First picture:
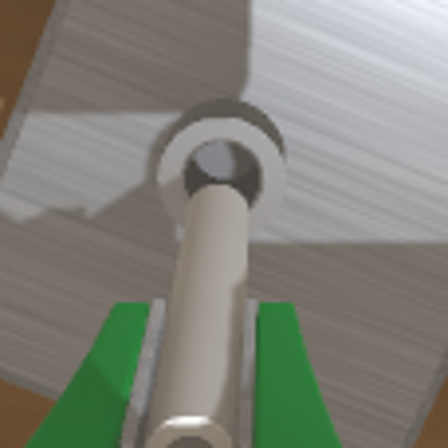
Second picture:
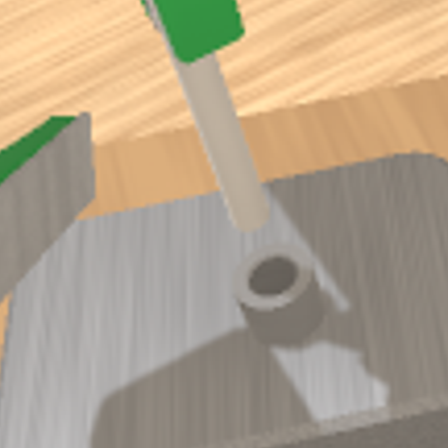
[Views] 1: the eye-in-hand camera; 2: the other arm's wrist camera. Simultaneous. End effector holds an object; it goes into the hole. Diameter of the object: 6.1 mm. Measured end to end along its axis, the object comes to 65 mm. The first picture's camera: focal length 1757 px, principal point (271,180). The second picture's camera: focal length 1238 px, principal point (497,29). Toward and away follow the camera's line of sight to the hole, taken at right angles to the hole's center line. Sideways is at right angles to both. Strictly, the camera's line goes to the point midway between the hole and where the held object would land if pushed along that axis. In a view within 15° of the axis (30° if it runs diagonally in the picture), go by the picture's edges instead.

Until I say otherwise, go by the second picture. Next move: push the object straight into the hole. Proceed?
Yes. It's lined up and straight, so guide it straight in.
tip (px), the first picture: (217,214)
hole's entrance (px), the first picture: (222,180)
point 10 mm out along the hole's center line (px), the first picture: (219,202)
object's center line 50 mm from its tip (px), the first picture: (199,384)
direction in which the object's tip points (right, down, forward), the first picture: [0.00, -0.22, 0.98]
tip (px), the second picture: (251,216)
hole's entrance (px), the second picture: (272,275)
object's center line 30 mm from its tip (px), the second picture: (202,81)
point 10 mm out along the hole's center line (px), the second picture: (258,237)
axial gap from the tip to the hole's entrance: 15.2 mm
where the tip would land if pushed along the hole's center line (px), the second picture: (272,275)
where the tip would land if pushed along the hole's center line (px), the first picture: (222,180)
